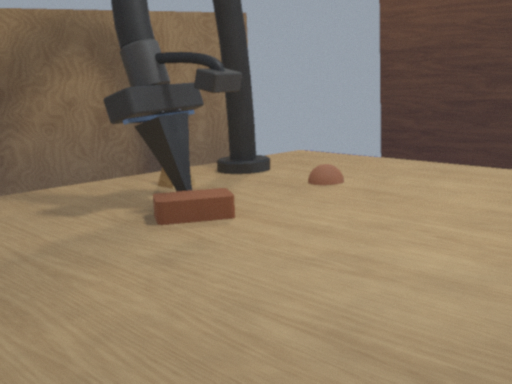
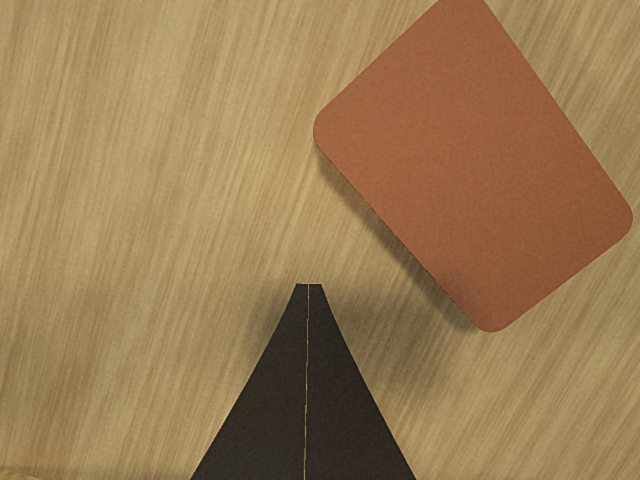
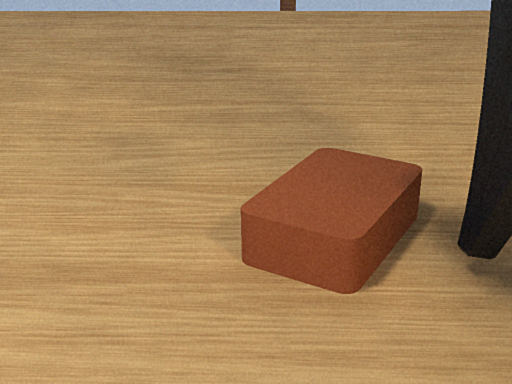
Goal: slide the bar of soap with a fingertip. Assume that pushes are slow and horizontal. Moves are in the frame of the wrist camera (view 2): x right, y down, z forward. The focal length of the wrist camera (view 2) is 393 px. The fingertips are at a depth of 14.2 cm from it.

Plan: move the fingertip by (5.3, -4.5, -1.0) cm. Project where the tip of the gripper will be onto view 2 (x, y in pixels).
(465, 168)

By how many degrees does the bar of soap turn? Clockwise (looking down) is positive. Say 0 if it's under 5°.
0
